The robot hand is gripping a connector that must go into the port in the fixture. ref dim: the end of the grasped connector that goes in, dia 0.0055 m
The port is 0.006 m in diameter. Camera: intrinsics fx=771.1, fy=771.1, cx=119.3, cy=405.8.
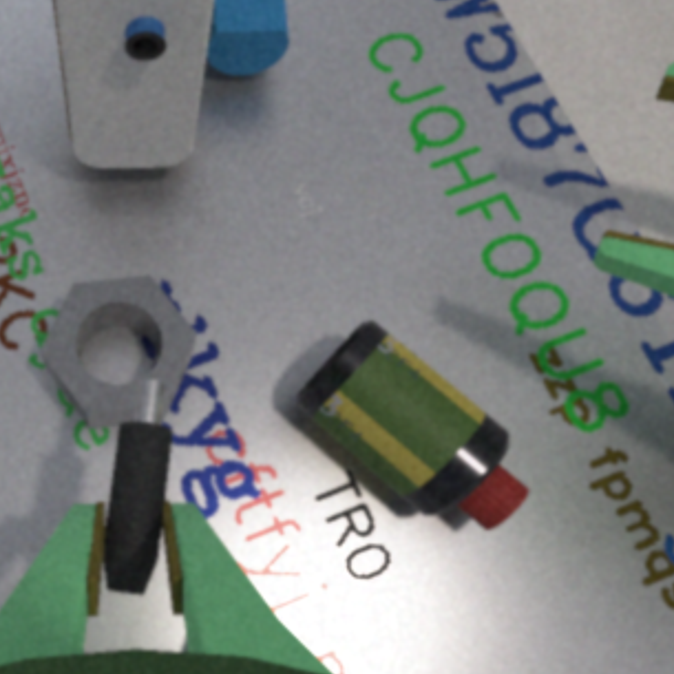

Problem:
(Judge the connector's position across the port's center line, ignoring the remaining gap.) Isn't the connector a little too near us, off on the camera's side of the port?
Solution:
No
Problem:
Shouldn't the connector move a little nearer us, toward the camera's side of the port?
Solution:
Yes
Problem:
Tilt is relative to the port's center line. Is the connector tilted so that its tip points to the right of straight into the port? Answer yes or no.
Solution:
yes
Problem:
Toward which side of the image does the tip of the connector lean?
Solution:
Right
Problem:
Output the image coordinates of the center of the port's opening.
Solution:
(145, 46)
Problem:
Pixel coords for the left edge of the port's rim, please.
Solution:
(132, 47)
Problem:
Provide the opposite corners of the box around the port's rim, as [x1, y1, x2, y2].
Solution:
[132, 37, 158, 55]
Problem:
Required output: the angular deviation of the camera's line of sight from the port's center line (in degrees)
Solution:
50.9
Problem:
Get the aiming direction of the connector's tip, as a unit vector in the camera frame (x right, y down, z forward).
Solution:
[0.13, -0.95, 0.29]
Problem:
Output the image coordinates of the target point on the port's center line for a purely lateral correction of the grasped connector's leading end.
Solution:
(152, 373)
